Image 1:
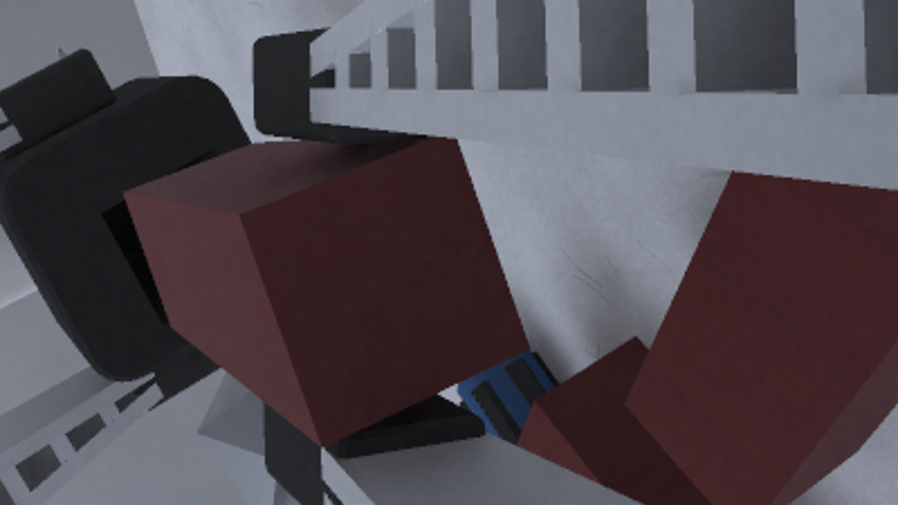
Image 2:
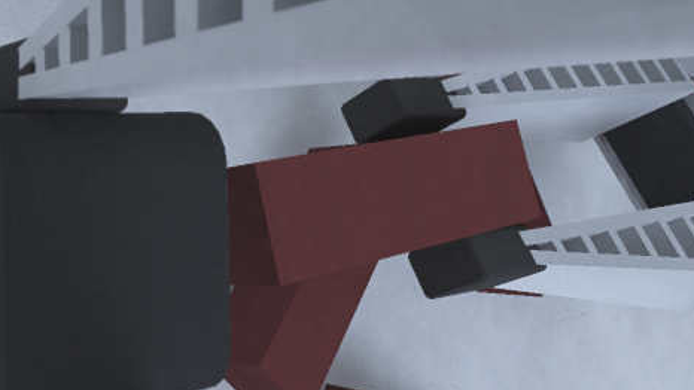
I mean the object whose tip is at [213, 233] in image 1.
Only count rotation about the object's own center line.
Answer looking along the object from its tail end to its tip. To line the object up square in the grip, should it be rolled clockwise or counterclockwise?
Clockwise
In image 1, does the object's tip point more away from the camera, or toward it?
Away
